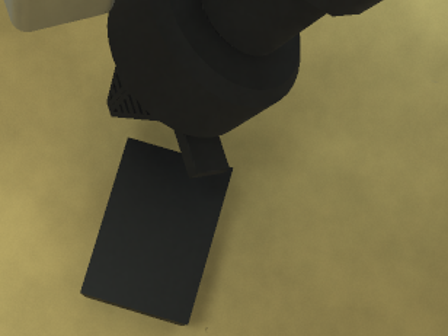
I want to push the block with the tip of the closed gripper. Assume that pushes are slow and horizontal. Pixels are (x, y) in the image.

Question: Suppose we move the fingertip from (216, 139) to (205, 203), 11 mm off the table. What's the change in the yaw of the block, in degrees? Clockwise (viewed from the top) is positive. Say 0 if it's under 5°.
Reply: 18
